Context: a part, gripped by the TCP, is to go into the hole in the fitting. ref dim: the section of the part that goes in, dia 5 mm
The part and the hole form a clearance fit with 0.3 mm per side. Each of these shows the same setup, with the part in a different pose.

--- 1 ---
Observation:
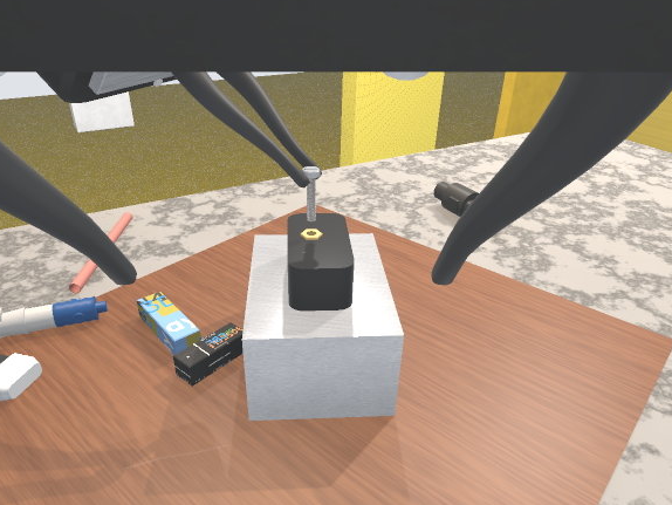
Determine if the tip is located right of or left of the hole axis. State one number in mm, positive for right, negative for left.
0

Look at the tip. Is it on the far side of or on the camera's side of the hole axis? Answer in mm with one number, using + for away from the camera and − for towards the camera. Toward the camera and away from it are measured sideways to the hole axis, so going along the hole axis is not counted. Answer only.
0

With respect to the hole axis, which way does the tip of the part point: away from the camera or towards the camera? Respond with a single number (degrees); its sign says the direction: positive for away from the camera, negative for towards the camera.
0

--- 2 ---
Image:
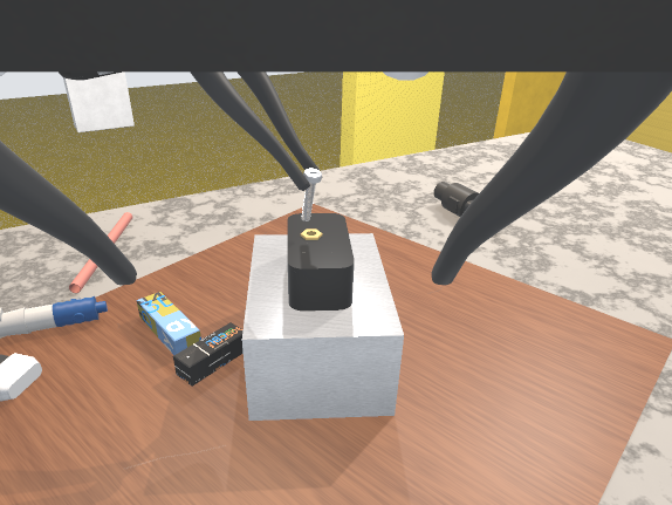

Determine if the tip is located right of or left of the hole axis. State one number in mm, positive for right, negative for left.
-3

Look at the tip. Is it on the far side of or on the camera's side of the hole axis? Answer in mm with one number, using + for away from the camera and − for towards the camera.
-1

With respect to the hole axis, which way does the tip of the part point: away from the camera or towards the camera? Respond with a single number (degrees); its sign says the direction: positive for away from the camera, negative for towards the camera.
11

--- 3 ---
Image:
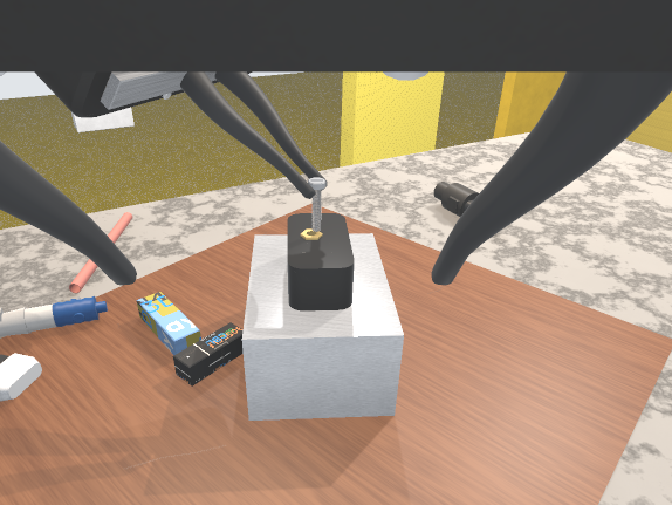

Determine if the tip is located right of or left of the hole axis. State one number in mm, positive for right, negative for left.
3

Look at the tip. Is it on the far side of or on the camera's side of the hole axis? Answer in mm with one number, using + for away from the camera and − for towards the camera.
2

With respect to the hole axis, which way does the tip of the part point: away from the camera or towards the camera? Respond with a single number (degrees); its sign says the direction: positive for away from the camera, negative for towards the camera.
0

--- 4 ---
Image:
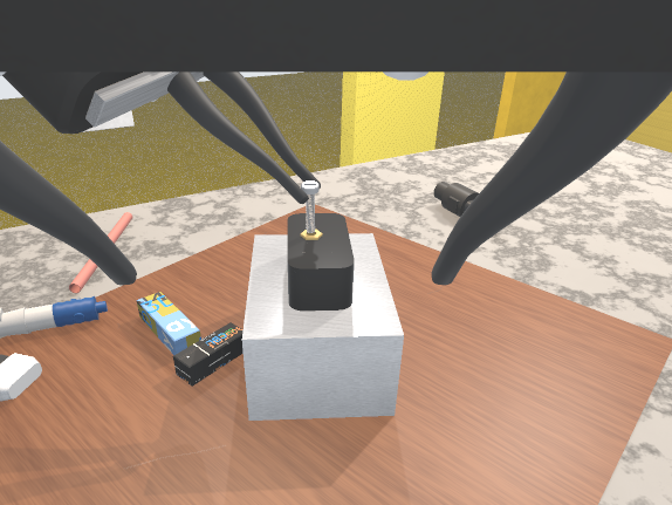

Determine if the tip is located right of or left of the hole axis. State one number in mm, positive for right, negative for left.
0

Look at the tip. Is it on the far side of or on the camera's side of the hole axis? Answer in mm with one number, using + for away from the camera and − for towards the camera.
1

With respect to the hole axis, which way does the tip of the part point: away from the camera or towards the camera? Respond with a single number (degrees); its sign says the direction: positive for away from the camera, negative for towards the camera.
7
